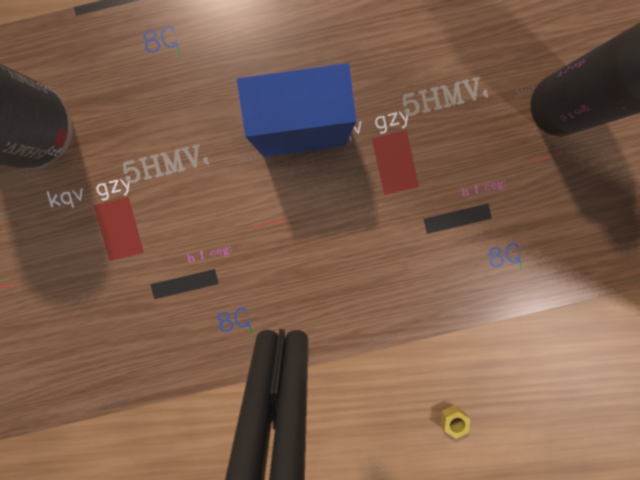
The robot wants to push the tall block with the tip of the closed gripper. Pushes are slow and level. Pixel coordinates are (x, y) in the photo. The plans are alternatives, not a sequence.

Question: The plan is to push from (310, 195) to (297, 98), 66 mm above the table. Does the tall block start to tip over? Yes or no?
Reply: Yes

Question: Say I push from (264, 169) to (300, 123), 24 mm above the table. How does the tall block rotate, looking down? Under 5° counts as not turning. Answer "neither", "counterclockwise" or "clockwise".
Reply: clockwise

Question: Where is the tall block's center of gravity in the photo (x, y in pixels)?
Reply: (299, 117)
